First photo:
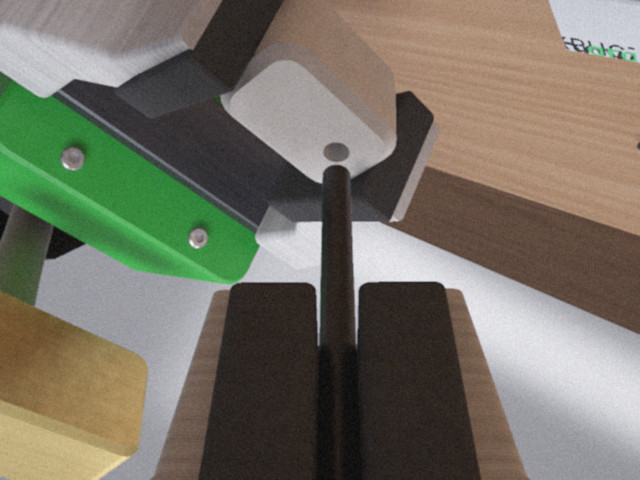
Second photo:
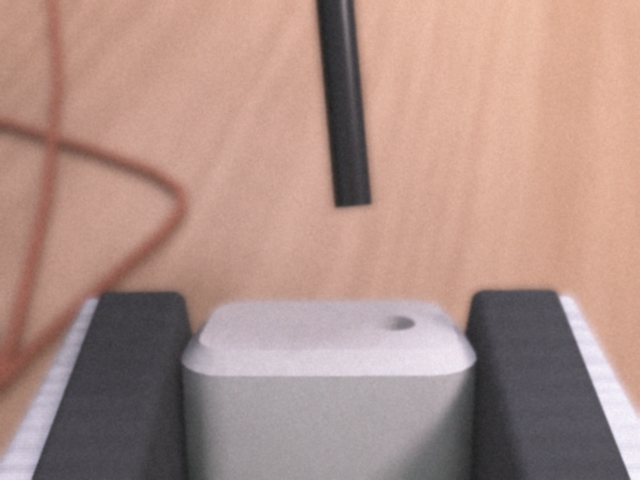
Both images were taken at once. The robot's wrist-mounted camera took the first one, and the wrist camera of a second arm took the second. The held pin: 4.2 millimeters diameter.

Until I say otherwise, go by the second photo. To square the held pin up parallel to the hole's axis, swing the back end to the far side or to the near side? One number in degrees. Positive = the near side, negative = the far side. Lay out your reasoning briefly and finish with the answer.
If it were straight, the held pin would be seen about 81° from end-on
It's seen about 89° from end-on
Its back end leans 89 - 81 = 8° to the far side, so its tip points to the near side
Answer: 8
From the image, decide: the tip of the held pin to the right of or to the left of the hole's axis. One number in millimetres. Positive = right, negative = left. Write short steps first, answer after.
Tip at (353, 207), hole at (393, 322)
Gap along the axis ≈ 11.4 mm
Pushed straight in, it lands at (353, 309)
Its miss has a component of 40.1 px left
Scale that way ≈ 9.44 px/mm
Offset = 40.1 / 9.44 = 4.2 mm
Answer: -4.2
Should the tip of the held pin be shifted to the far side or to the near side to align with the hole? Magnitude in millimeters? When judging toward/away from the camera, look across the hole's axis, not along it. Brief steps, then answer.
The second photo: tip at (353, 207), hole at (393, 322)
The first photo: tip at (336, 176), hole at (336, 152)
Let g be the gap along the axis, d the offset away from the second photo's camera, and s the offset to the right in the second photo
s ≈ -4.2 mm
In the second photo it looks 12.0 mm out along the axis: 0.94 g + 0.33 d + 0.01 s = 12.0
In the first photo it looks 0.3 mm across the axis (right is positive): 0.76 d + 0.65 s = 0.3
Solving: g = 11.4 mm, d = 4.0 mm
Answer: 4.0 mm to the near side
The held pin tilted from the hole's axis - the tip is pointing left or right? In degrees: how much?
6° right
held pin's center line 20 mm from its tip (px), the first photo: (337, 269)
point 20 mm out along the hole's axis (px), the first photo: (329, 245)
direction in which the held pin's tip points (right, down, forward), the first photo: [0.01, -0.66, 0.75]
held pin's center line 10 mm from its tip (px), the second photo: (344, 112)
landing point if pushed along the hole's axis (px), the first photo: (339, 125)
